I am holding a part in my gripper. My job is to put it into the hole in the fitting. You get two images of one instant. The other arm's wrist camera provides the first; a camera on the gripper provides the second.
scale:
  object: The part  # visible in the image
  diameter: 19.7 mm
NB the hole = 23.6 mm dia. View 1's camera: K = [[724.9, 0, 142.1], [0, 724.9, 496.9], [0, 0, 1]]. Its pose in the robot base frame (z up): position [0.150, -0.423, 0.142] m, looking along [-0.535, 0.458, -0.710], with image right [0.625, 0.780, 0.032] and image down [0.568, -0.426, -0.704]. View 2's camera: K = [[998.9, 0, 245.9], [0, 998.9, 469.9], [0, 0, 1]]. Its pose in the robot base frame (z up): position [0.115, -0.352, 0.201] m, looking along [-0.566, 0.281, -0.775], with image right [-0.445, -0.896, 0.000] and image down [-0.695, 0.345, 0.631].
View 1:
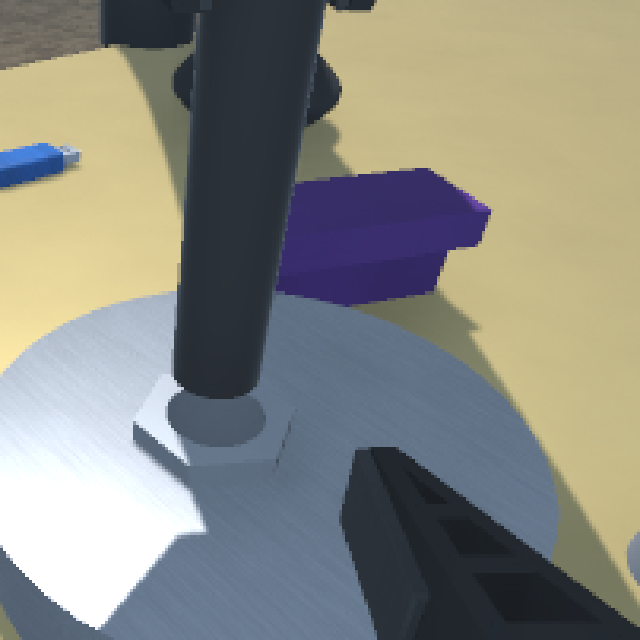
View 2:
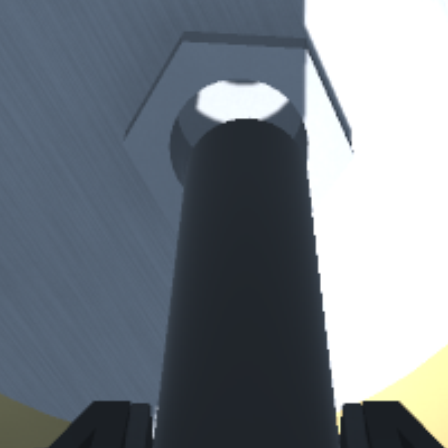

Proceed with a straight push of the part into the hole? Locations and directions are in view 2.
Yes. It's lined up and straight, so slide it straight in.
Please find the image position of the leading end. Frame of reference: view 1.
(215, 372)
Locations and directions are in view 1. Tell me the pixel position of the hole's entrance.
(215, 414)
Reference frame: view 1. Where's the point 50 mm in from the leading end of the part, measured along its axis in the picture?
(245, 136)
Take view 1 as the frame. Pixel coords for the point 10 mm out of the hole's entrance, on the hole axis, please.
(220, 379)
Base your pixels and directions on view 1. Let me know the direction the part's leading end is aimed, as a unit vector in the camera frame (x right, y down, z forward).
[-0.03, 0.70, 0.71]
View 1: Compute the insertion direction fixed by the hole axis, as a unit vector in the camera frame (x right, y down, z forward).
[-0.03, 0.70, 0.71]
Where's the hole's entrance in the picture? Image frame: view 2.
(239, 150)
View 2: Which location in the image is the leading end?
(246, 179)
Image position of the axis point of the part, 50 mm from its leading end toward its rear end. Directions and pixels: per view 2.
(246, 346)
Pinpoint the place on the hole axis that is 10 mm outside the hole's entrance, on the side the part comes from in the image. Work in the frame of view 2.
(238, 173)
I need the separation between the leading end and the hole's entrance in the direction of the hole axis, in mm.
12 mm
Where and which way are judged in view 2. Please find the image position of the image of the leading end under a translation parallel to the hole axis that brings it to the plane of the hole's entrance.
(246, 150)
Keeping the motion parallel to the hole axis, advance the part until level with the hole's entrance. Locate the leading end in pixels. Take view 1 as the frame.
(210, 414)
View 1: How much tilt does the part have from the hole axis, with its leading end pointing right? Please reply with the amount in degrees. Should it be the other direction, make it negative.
0.0
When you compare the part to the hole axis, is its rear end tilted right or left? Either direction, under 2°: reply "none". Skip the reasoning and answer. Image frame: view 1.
none
